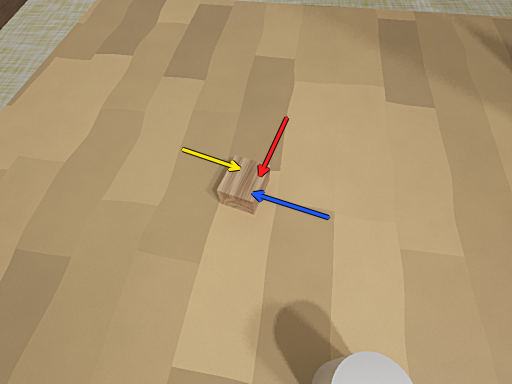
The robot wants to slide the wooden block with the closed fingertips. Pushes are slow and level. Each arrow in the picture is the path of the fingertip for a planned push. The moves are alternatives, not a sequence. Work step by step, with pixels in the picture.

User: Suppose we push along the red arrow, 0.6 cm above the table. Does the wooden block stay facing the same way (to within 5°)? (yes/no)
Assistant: Center of mass: (244, 184)
Path: (286, 118) to (260, 174)
Looking along the push, its line passes 0.6 cm left of the center of mass.
Pushing on the left turns it clockwise.
Answer: no

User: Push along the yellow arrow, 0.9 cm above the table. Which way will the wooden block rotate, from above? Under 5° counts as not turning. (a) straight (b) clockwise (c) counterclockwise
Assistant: Center of mass: (244, 184)
Path: (183, 149) to (238, 168)
Looking along the push, its line passes 0.8 cm left of the center of mass.
Pushing on the left turns it clockwise.
Answer: b
